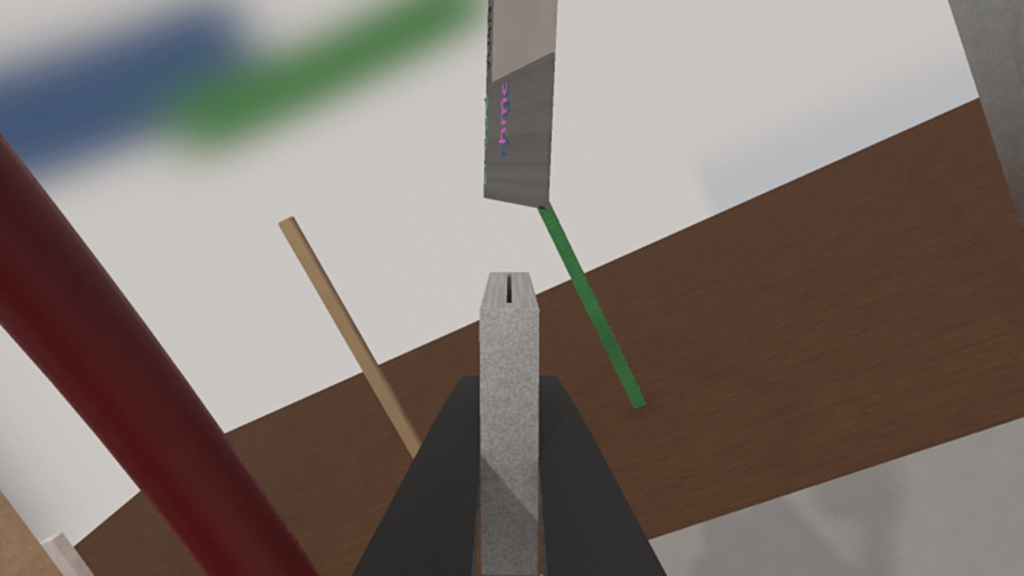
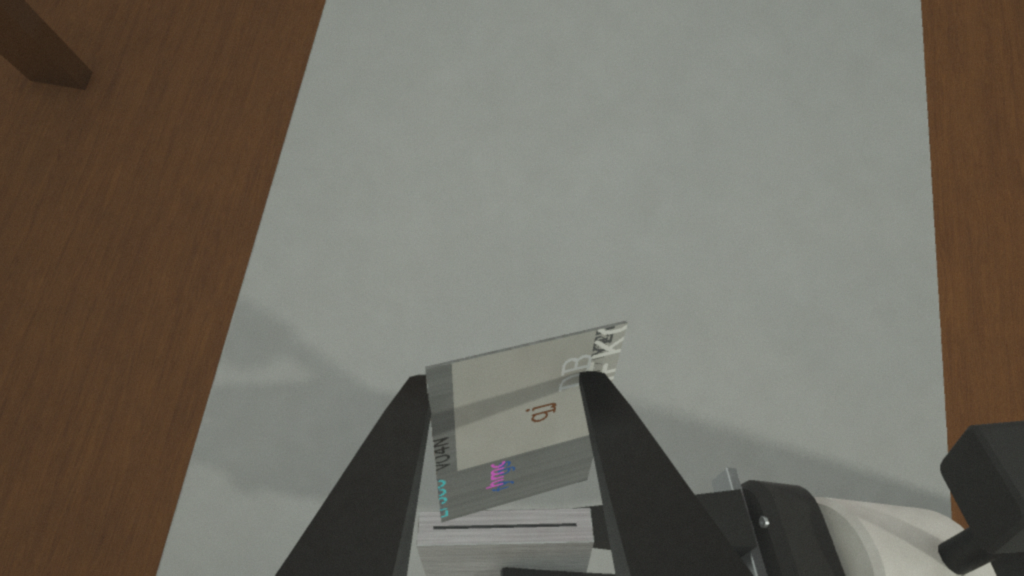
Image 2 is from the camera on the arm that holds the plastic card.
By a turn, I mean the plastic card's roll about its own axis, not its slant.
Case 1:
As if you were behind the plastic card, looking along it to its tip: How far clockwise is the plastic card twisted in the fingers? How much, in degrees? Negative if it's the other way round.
-17
